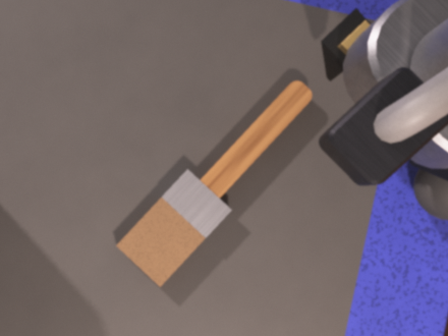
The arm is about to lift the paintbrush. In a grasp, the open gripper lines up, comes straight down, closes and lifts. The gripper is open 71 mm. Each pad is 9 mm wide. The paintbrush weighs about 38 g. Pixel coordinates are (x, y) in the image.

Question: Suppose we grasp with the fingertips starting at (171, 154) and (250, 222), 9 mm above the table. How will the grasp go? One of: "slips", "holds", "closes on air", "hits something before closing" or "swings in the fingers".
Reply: holds
